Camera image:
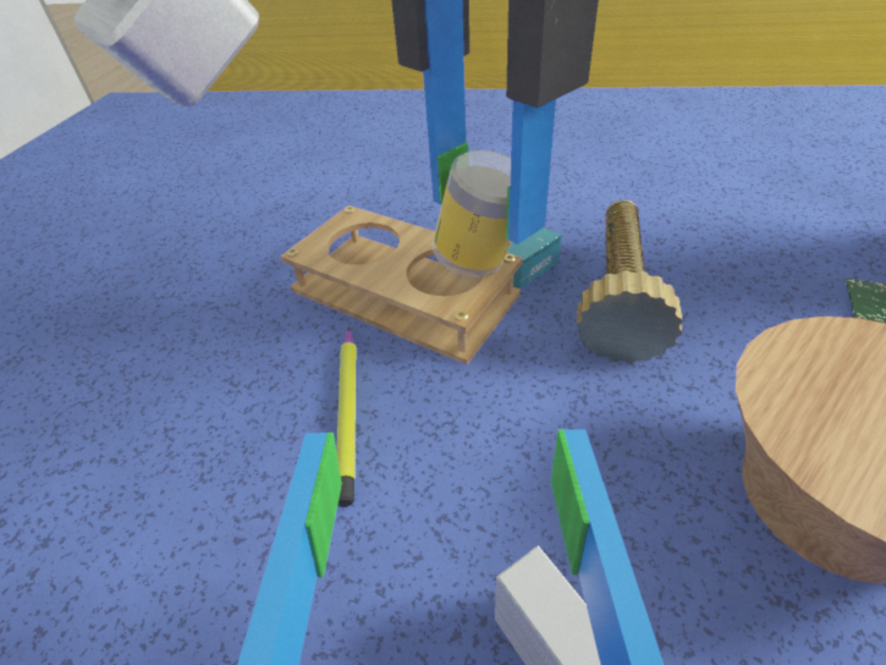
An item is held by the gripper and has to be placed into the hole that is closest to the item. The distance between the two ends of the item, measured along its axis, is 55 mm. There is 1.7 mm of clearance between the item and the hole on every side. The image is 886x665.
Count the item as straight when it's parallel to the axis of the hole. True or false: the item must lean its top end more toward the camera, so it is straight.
False
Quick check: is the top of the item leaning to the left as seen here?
No.
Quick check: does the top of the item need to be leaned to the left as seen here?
Yes.
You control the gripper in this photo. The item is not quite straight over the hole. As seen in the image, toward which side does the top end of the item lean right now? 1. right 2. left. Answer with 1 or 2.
1
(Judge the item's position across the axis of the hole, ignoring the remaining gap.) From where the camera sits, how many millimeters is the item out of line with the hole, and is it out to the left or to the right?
12 mm, to the right
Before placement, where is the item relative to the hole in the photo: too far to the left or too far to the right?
It's too far to the right.
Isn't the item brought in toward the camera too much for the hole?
No
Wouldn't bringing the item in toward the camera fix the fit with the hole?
Yes
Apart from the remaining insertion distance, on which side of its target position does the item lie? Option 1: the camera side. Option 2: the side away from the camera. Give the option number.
2
